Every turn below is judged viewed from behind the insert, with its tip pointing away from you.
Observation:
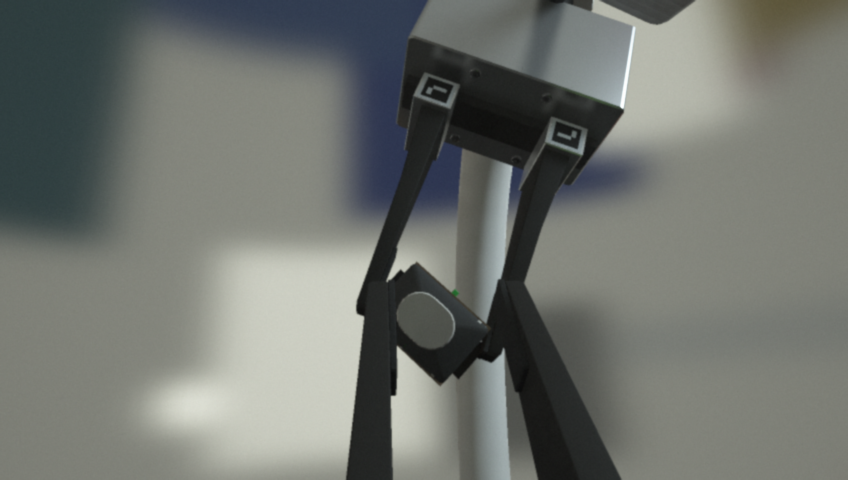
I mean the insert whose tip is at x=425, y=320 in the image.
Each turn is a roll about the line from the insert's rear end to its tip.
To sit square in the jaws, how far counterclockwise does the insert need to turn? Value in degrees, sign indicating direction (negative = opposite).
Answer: -22.6

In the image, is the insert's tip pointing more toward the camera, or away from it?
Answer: Toward

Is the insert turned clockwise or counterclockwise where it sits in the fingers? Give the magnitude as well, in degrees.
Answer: Counterclockwise, 22.6°
